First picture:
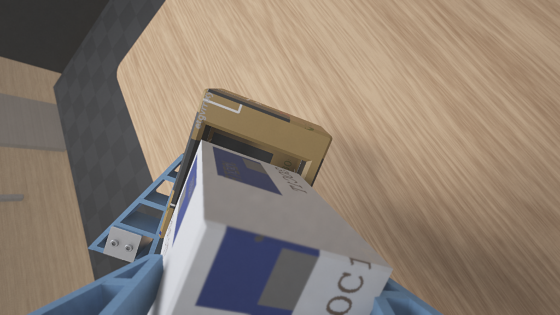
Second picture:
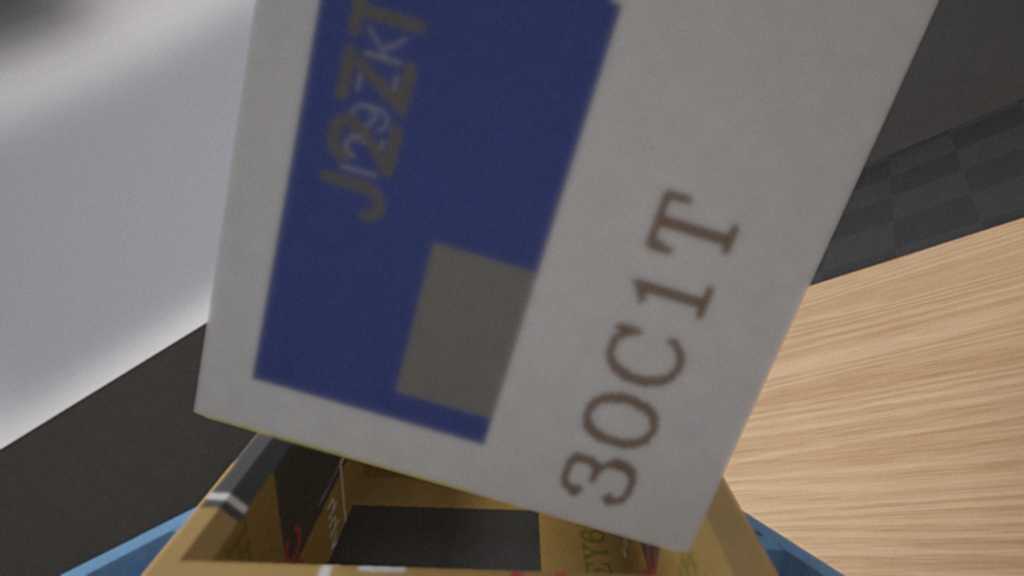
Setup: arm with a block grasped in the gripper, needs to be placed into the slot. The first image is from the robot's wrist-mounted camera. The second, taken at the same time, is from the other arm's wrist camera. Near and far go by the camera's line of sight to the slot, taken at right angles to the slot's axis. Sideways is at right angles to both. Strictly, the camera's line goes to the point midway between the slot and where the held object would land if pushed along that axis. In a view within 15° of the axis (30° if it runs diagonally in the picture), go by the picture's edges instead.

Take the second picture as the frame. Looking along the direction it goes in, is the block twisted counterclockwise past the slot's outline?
No.

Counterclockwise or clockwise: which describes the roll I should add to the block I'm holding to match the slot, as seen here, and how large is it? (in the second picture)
Counterclockwise, 3°.

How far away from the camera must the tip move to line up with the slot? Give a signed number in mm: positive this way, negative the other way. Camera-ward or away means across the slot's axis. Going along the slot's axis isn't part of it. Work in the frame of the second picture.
3.6

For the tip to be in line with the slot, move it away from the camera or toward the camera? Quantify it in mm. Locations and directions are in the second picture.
3.6 mm away

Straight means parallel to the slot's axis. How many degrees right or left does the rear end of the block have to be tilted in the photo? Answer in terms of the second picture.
15° left.

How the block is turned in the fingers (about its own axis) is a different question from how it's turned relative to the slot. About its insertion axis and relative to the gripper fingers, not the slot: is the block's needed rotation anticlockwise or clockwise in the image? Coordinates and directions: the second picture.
anticlockwise

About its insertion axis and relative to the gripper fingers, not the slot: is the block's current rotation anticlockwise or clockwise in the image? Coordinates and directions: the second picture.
clockwise

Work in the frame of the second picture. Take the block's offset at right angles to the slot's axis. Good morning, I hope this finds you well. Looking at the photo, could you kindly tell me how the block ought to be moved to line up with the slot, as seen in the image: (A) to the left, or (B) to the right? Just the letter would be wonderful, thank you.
B

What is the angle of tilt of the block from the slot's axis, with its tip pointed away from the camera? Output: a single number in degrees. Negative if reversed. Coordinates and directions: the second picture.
-2
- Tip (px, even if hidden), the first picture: (233, 204)
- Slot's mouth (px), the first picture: (239, 192)
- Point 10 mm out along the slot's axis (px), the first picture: (236, 199)
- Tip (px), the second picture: (472, 383)
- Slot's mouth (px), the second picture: (477, 418)
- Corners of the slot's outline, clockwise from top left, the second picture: (354, 342), (619, 349), (709, 562), (208, 547)
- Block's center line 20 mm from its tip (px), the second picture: (511, 251)
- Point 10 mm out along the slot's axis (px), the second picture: (477, 359)
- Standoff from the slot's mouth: 8.1 mm
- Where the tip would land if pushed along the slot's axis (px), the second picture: (472, 431)
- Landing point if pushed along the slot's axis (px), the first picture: (235, 198)
